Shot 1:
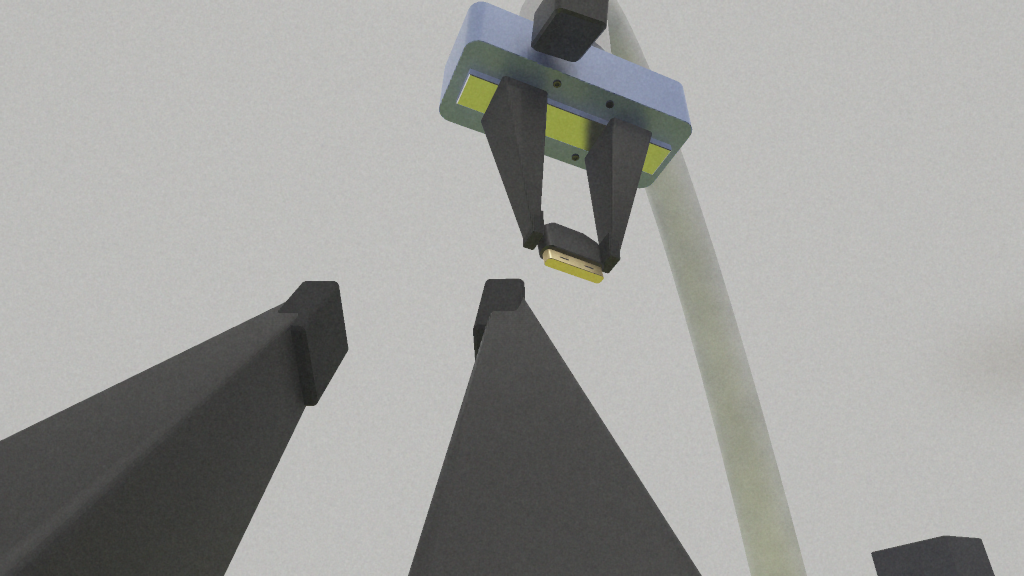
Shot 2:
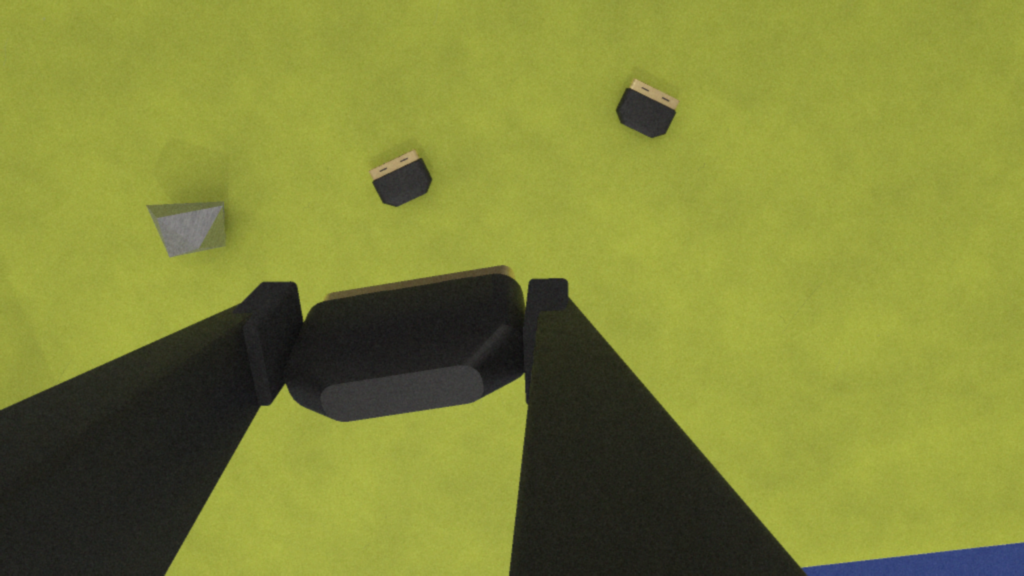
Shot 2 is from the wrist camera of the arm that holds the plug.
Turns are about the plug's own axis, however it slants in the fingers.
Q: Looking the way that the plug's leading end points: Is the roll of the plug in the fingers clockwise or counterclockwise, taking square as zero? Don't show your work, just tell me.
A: Counterclockwise

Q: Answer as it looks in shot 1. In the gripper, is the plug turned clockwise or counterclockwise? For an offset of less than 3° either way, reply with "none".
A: Clockwise

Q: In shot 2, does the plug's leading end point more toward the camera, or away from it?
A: Away

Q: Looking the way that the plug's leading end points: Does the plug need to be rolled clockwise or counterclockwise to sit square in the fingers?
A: Clockwise
